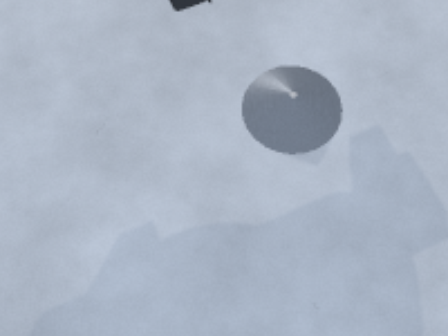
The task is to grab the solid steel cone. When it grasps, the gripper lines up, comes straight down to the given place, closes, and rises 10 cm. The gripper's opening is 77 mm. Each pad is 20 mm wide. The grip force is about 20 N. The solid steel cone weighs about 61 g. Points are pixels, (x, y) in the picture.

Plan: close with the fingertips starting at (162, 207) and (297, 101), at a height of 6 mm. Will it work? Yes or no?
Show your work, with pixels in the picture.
Way in: a finger hits the solid steel cone at (296, 92).
Answer: No
